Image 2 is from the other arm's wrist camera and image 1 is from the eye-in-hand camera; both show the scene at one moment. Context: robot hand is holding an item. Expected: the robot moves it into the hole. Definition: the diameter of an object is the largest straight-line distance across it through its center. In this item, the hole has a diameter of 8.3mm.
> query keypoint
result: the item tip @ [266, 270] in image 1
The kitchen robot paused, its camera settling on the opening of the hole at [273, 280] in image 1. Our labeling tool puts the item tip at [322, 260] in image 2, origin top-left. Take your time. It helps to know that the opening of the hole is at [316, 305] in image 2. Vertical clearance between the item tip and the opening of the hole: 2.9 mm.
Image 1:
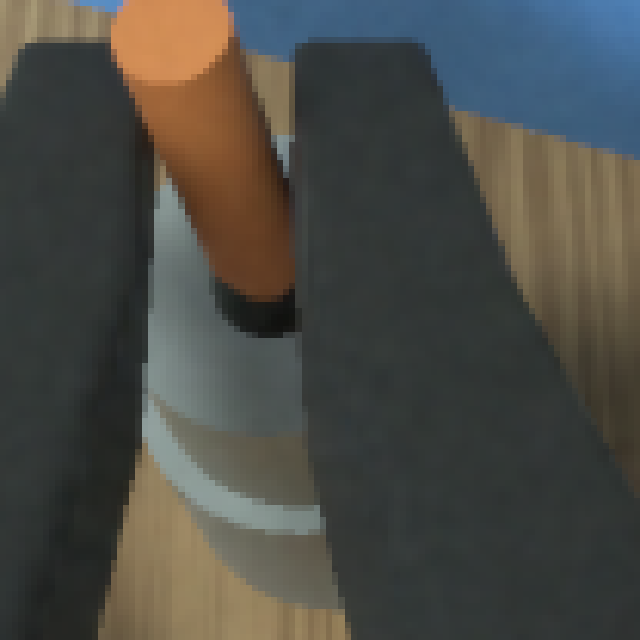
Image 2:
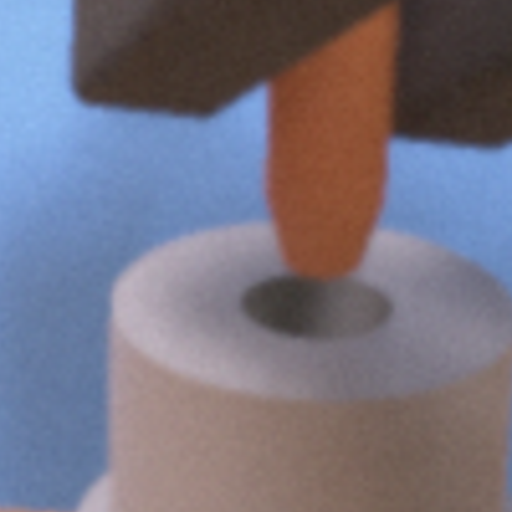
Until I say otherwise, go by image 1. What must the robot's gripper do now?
It's lined up and straight, so slide it straight in.
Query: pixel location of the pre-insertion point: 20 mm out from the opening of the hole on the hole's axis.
[216, 136]
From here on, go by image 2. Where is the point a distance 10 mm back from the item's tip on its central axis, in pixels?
[330, 86]
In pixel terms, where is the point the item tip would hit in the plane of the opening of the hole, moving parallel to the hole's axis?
[320, 310]
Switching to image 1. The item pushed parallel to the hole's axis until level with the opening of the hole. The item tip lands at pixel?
[273, 289]
